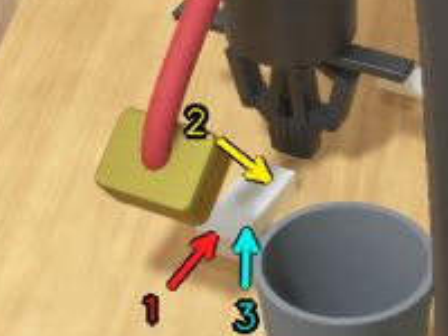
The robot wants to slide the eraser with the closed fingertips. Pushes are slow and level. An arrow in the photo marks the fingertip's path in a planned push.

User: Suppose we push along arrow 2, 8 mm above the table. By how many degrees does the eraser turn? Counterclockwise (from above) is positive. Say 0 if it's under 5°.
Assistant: -35
